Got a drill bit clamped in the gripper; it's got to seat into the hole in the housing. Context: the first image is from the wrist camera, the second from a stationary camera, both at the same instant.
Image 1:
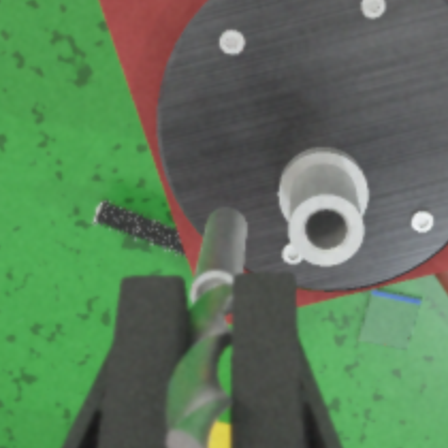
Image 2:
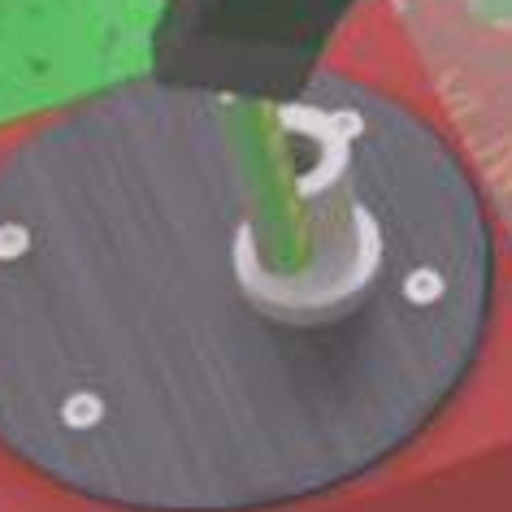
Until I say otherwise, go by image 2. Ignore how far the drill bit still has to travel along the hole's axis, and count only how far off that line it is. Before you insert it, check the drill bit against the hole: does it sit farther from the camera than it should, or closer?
Closer

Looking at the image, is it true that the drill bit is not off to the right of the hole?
Yes

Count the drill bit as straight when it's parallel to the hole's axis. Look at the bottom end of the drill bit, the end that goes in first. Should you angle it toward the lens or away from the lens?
away

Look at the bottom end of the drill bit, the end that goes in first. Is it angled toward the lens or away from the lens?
toward

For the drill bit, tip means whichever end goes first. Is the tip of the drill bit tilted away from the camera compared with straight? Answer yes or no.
no

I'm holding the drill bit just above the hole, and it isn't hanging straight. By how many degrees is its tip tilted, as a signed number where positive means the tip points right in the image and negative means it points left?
3°

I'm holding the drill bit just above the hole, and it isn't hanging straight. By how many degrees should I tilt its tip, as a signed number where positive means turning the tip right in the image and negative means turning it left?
-3°

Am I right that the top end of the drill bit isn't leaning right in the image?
Yes
